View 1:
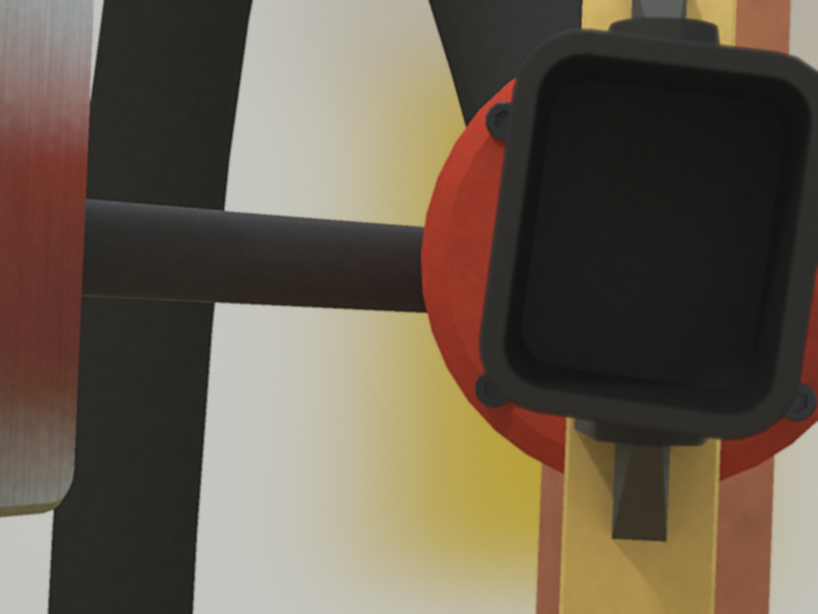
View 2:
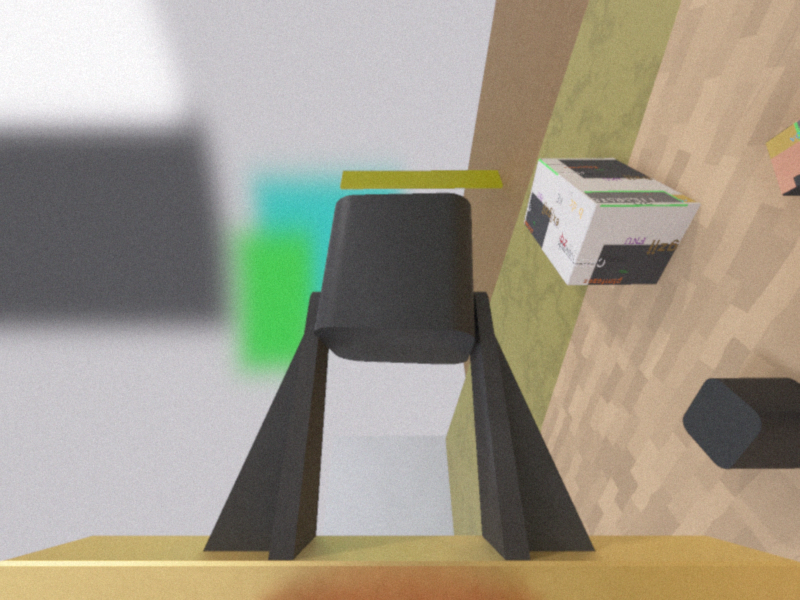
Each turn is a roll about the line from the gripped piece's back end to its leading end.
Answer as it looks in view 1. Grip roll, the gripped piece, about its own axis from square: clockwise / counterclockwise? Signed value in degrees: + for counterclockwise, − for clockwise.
-6
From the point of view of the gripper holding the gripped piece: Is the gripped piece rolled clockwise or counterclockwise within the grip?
Counterclockwise
